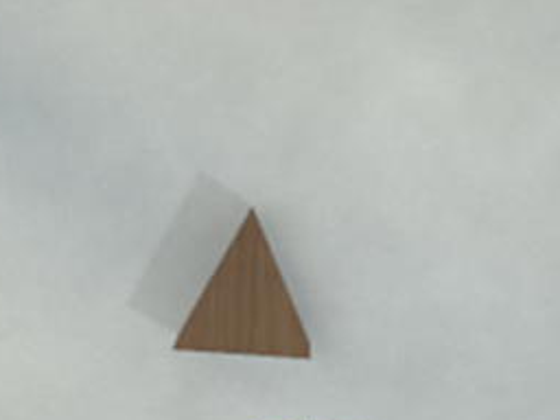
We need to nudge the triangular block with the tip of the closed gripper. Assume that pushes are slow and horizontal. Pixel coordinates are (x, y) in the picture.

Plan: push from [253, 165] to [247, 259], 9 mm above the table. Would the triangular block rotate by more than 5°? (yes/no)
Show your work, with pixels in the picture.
In the picture, it goes mostly down.
The center of mass is at [245, 303].
The push's line passes through the center of mass.
Pushing down, through the center of mass, slides it with almost no turn.
Answer: no
